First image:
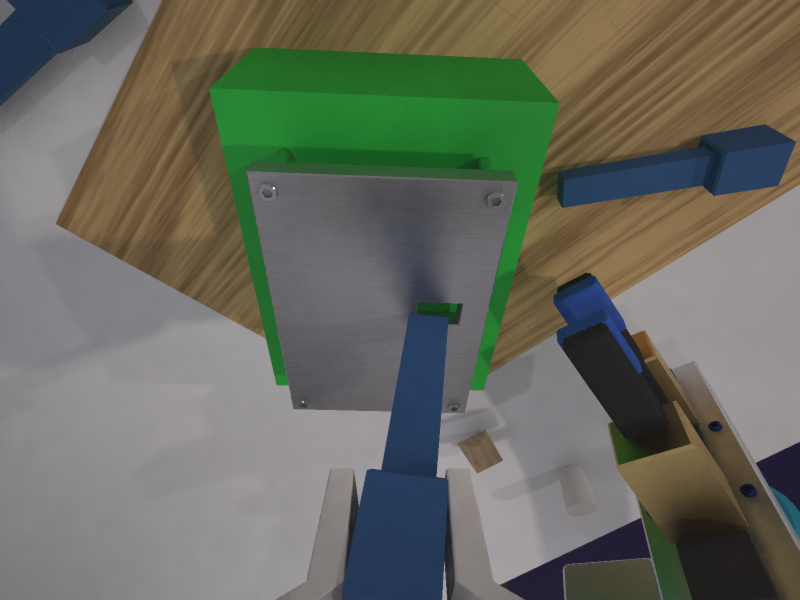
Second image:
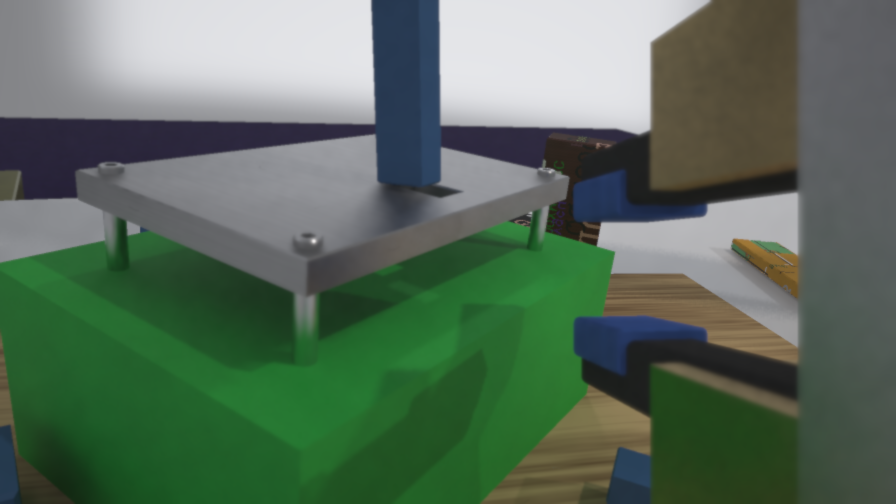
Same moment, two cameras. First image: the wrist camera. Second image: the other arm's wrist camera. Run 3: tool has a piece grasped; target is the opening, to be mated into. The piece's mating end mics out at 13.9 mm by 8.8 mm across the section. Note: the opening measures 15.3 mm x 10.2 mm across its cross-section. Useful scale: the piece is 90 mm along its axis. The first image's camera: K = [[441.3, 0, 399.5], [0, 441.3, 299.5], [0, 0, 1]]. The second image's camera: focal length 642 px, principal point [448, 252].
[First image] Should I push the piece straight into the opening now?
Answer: No. Tilt the piece's back end 8 deg to the right, pivoting on its tip. Twist it 2 deg clockwise, as seen from its back end. Shift the piece 4 mm to the right and 3 mm nearer to the camera. Then slide it straight in.
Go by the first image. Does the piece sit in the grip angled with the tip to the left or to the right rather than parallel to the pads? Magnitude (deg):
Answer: Right, 8 deg
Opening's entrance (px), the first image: [438, 314]
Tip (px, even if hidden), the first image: [428, 323]
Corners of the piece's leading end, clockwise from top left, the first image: [410, 313], [447, 317], [445, 333], [410, 329]
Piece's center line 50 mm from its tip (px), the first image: [412, 448]
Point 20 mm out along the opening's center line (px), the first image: [442, 356]
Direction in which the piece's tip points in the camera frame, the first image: [0.13, -0.64, 0.76]
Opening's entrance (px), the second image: [427, 187]
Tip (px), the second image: [409, 183]
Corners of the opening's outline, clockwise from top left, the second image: [392, 184], [415, 179], [462, 191], [439, 197]
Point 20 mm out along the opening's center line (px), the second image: [434, 110]
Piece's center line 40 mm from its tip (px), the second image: [405, 19]
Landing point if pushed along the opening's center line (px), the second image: [408, 187]
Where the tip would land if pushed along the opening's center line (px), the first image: [428, 321]
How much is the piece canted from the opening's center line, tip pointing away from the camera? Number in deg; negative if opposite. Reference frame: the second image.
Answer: -5
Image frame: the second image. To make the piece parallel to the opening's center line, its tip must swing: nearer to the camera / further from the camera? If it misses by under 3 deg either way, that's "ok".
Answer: Further
